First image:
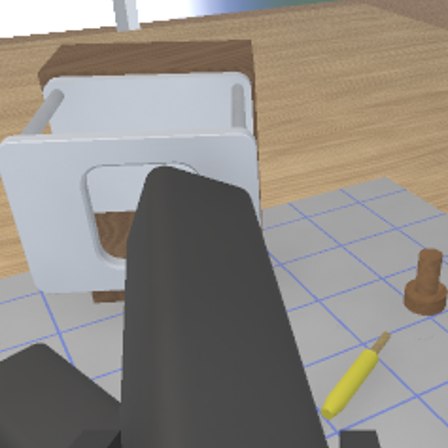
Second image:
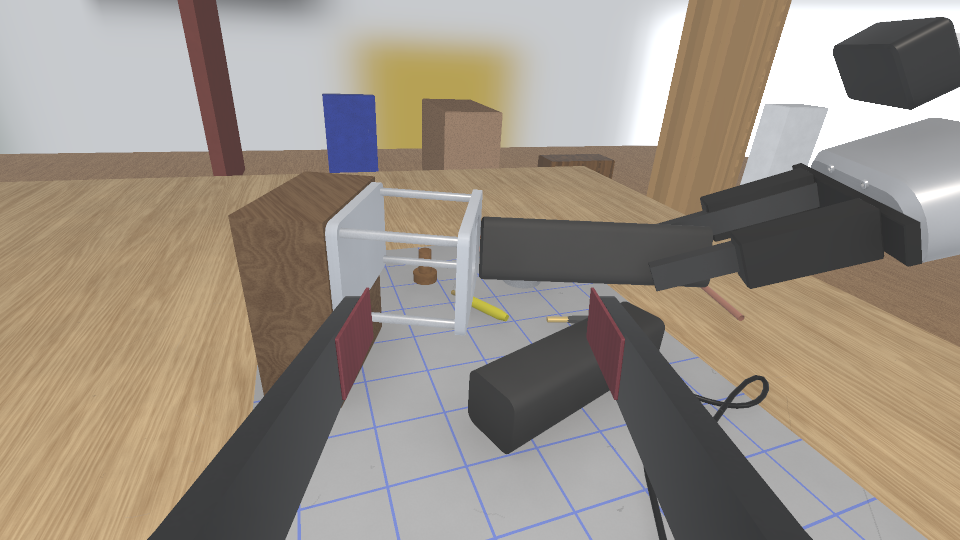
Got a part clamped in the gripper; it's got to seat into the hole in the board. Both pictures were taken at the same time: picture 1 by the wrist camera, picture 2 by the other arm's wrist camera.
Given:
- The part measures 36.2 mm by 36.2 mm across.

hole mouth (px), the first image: (147, 218)
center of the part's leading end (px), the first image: (189, 223)
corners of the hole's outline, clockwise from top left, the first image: (78, 168), (197, 163), (208, 262), (101, 268)
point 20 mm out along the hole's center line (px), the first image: (141, 248)
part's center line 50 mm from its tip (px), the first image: (200, 309)
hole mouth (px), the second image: (475, 254)
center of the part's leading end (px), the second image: (481, 247)
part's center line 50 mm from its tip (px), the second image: (563, 251)
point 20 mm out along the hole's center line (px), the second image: (510, 257)
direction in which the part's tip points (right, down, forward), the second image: [-1.00, -0.04, -0.05]
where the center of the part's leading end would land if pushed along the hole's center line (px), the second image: (477, 247)
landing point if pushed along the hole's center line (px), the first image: (189, 220)
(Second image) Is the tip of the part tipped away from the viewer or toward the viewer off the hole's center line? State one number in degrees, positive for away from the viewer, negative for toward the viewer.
-6
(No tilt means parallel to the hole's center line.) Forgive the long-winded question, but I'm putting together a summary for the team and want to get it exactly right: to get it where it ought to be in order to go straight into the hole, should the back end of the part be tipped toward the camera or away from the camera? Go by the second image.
Toward
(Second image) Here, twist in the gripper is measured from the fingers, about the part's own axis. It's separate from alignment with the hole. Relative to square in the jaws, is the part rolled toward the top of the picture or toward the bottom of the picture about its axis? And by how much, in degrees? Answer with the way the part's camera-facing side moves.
up, 24 degrees
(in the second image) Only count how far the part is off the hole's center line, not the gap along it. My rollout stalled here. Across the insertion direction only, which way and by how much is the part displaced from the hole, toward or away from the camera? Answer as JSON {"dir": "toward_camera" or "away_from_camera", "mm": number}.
{"dir": "away_from_camera", "mm": 13.5}
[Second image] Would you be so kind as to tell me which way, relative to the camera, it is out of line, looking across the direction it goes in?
Away from the camera
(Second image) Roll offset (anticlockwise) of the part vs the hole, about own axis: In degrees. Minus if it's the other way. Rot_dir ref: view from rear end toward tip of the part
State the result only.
-24
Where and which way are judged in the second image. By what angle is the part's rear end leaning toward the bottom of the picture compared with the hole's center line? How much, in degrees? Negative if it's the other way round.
-2
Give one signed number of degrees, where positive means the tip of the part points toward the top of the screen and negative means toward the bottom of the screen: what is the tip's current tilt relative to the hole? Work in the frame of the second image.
-2
